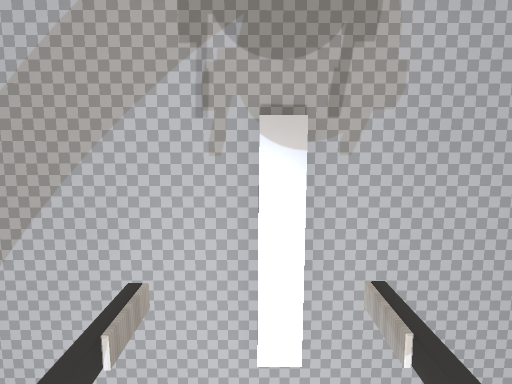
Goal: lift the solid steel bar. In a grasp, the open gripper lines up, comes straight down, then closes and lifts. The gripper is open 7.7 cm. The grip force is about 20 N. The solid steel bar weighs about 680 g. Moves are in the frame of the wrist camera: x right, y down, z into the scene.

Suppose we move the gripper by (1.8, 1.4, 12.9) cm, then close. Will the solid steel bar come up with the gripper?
Yes.

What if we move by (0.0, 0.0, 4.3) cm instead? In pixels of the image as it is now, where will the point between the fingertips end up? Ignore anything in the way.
(256, 268)

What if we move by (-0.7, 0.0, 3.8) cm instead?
(240, 270)

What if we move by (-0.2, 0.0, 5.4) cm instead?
(252, 263)

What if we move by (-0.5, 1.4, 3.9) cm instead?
(245, 299)
